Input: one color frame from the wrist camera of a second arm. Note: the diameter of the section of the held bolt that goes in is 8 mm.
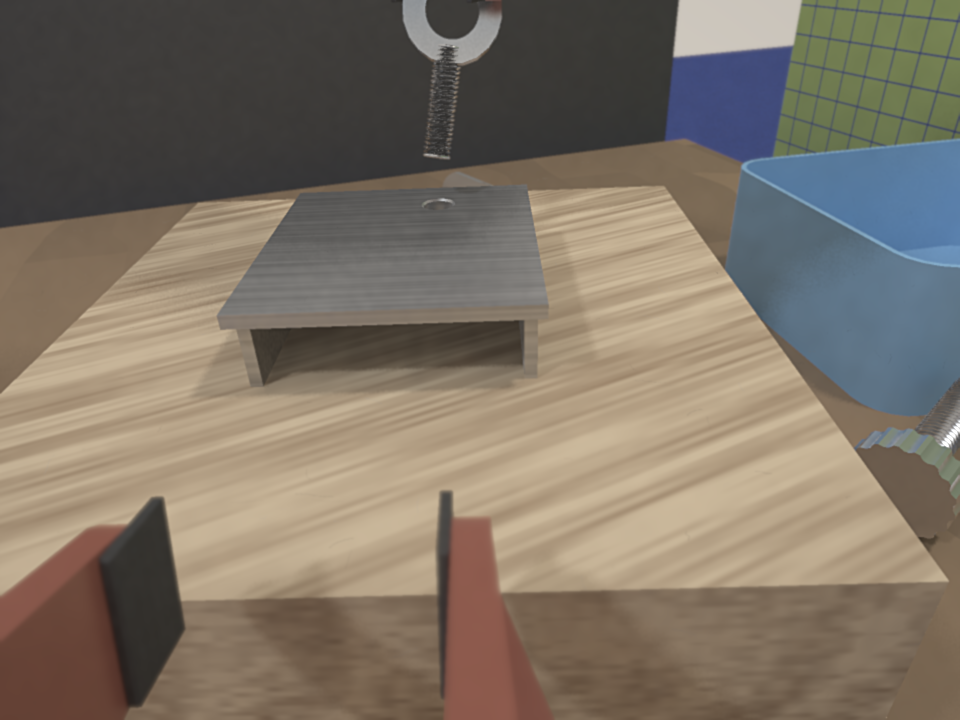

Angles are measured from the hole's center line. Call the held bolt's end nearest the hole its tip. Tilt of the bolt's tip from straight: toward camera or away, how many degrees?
Toward, 18°
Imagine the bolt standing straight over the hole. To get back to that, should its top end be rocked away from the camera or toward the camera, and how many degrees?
Toward the camera, 18 degrees.
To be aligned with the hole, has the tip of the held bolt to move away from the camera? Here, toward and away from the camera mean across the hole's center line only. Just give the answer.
no
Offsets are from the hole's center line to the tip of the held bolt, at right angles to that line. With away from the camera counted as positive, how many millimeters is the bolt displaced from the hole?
3.9 mm
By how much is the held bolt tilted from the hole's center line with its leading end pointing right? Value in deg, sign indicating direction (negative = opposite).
-11
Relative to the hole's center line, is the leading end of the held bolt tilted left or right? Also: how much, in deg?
left, 11°
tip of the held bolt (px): [436, 157]
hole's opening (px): [438, 204]
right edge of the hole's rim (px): [453, 203]
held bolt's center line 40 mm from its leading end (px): [453, 8]
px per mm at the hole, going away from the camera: 1.1
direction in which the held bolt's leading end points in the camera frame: [-0.13, 0.96, 0.23]
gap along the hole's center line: 12.7 mm
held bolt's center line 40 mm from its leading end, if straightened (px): [425, 2]
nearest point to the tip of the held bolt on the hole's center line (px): [435, 161]
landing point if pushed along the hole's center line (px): [439, 199]
